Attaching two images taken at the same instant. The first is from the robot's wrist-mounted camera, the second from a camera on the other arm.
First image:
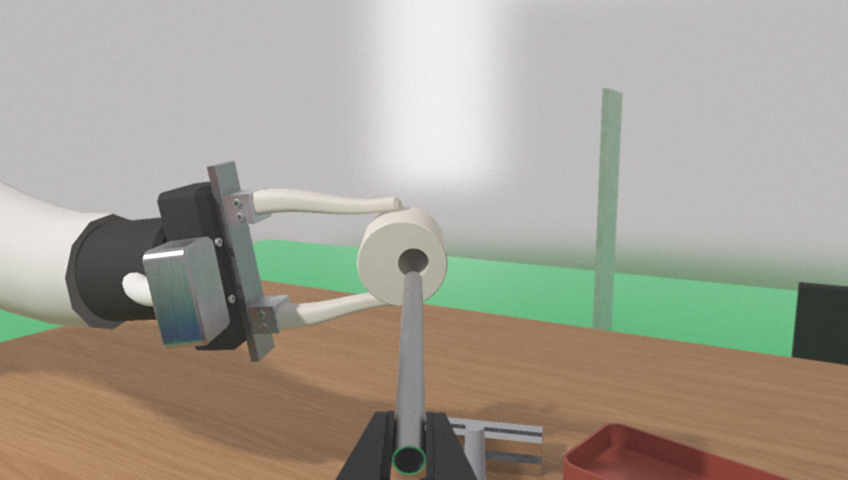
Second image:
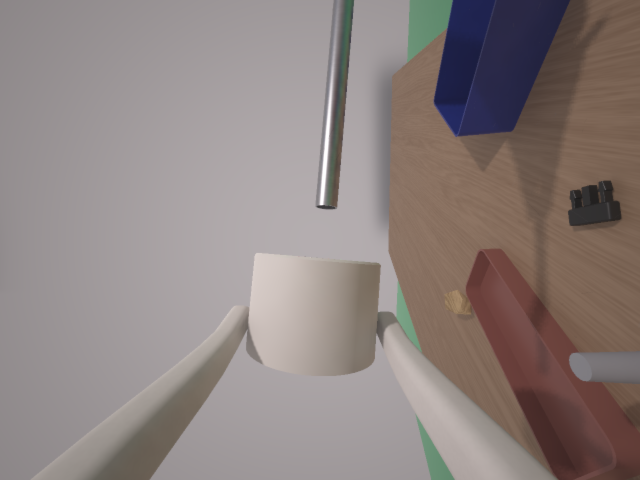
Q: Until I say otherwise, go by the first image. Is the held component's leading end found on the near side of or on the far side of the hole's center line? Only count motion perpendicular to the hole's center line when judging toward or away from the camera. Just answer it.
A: far side
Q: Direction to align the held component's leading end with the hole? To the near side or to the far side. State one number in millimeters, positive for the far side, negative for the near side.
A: -1.8
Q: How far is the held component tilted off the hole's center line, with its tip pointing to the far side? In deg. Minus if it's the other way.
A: 0
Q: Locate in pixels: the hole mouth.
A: (413, 263)
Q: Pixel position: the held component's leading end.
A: (413, 280)
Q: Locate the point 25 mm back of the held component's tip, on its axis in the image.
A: (412, 300)
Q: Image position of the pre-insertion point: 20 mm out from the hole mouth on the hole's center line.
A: (412, 276)
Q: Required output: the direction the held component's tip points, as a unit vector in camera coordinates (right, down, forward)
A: [-0.01, -0.28, 0.96]
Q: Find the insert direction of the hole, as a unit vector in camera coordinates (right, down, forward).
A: [0.00, -0.28, 0.96]
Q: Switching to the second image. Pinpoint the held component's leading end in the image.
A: (326, 207)
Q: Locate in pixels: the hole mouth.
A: (317, 257)
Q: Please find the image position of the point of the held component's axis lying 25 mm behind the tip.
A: (331, 147)
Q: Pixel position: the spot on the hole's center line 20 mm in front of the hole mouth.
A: (321, 208)
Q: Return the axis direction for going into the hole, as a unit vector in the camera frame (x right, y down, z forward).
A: [-0.08, 0.99, -0.07]
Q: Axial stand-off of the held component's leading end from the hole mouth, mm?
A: 20.4 mm
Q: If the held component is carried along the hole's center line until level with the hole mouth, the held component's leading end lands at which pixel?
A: (322, 258)
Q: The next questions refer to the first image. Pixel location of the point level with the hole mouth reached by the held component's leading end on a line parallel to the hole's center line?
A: (413, 266)
